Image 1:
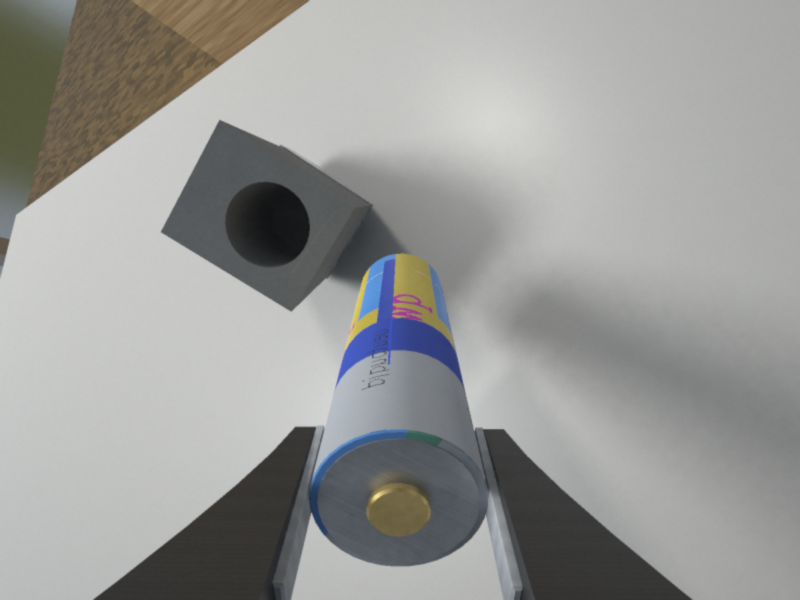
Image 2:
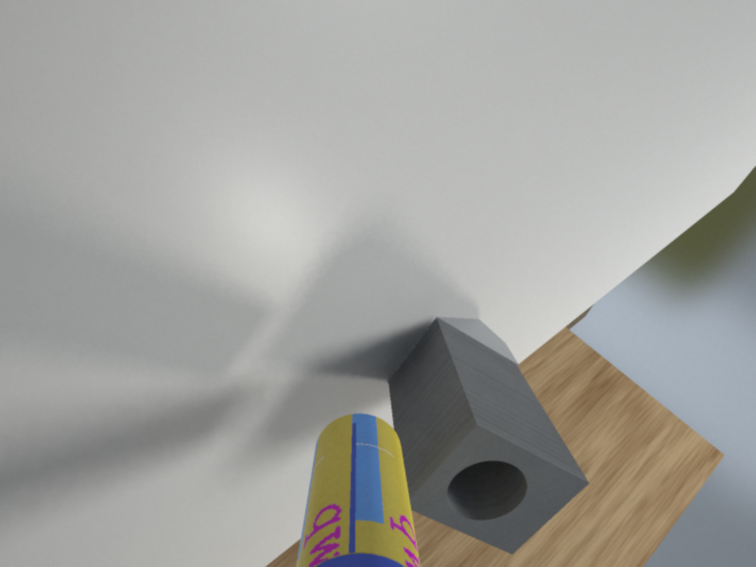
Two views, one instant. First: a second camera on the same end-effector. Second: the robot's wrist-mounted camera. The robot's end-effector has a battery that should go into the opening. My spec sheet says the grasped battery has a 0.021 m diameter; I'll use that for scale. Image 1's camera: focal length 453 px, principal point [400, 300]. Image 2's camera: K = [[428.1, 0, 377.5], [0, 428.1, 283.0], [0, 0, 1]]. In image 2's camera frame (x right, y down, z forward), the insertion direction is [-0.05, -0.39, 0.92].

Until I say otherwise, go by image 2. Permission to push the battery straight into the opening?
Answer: Not yet. Tilt the battery's rear end 9° farther from the camera, pivoting on its leading end. Move the battery 30.5 mm right and 23.2 mm farther from the camera. Then guide it straight in.
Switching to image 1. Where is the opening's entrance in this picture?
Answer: [267, 225]
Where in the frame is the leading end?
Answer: [401, 292]
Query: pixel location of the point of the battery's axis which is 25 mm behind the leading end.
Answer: [400, 334]
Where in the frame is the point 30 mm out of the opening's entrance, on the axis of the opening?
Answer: [221, 233]
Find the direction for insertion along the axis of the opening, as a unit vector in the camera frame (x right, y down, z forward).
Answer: [0.01, -0.21, 0.98]
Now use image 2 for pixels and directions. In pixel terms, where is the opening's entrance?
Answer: [486, 491]
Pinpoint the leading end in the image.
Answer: [358, 451]
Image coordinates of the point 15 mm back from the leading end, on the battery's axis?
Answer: [358, 494]
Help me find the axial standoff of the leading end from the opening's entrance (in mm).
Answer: 1.7
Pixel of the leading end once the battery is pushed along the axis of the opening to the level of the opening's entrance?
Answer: [358, 446]
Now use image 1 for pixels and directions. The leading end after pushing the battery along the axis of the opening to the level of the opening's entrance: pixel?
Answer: [401, 290]
